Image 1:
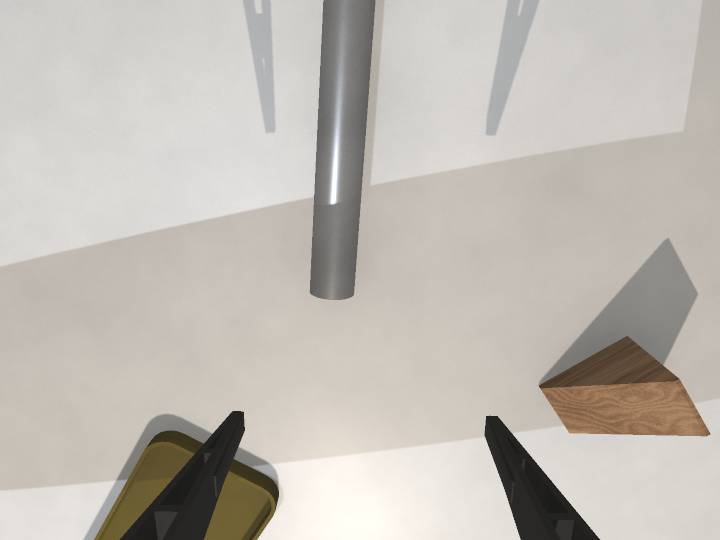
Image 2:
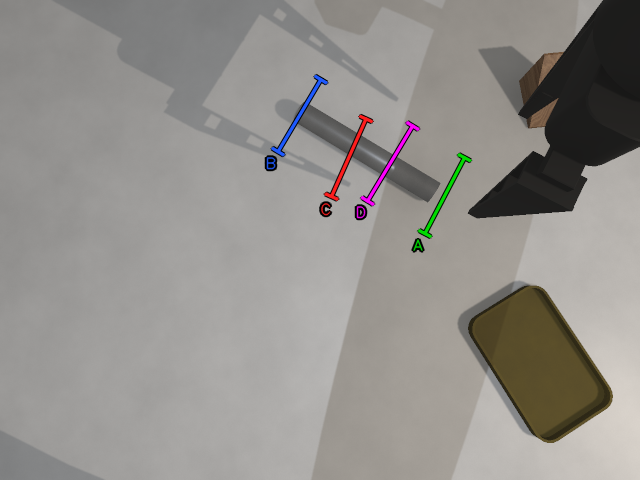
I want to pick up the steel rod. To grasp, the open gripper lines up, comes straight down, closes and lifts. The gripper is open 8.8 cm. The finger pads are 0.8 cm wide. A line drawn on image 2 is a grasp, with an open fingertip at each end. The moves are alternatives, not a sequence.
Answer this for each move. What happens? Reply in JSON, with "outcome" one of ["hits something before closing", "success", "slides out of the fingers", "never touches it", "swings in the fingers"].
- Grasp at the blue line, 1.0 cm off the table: {"outcome": "swings in the fingers"}
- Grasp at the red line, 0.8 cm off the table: {"outcome": "success"}
